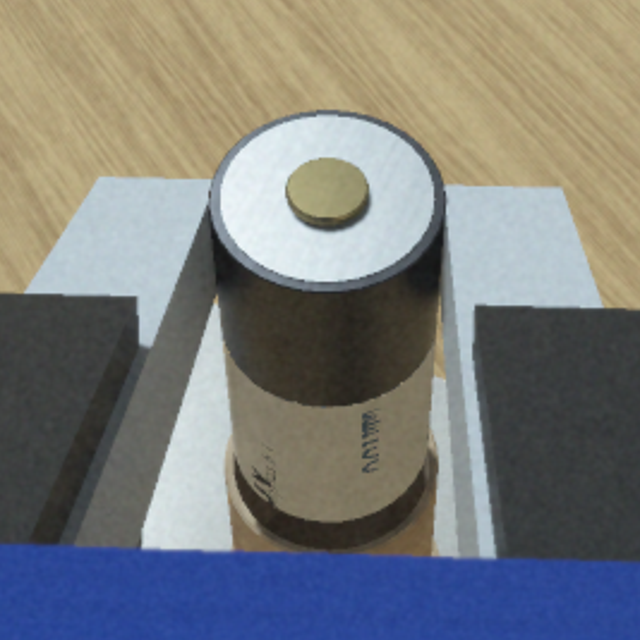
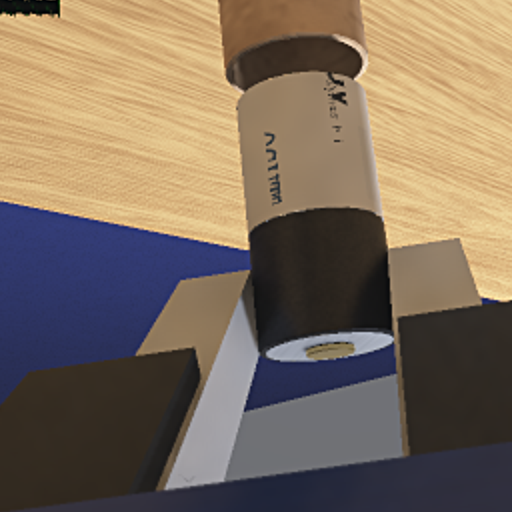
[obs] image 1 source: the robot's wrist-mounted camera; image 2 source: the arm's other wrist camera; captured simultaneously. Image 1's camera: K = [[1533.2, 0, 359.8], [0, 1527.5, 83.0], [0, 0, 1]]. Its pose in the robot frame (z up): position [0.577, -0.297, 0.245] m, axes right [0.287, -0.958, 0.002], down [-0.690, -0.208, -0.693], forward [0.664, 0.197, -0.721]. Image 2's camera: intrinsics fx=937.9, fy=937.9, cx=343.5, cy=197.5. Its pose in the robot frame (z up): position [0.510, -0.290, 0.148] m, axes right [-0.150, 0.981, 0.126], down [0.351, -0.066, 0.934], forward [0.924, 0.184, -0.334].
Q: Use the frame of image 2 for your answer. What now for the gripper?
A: It's lined up and straight, so guide it straight in.
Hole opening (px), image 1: (331, 458)
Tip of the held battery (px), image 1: (330, 433)
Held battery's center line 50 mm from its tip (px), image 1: (327, 194)
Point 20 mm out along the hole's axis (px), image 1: (329, 377)
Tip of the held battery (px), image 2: (301, 101)
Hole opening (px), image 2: (297, 70)
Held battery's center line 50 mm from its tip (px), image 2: (330, 347)
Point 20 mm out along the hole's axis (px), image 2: (308, 161)
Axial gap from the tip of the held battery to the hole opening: 0.70 cm
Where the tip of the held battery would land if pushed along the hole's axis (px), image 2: (297, 70)
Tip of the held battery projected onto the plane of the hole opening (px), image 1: (331, 460)
